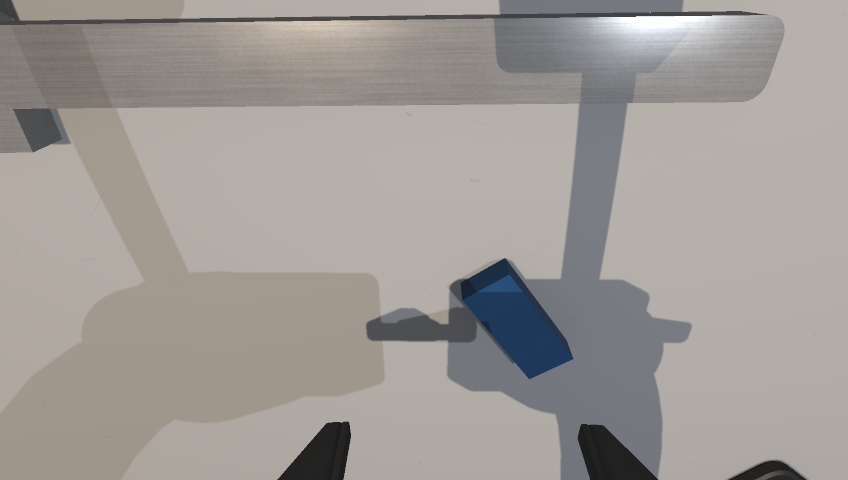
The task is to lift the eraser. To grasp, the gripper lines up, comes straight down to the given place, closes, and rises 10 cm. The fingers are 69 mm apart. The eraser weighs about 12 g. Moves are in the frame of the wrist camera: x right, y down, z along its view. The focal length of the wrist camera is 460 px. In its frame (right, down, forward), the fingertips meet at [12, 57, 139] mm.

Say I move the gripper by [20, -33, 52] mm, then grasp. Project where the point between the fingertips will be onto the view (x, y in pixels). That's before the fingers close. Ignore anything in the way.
[500, 298]

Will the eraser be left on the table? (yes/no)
no

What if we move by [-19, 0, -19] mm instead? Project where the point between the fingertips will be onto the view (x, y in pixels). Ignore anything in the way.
[396, 458]

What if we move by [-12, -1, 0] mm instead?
[426, 425]
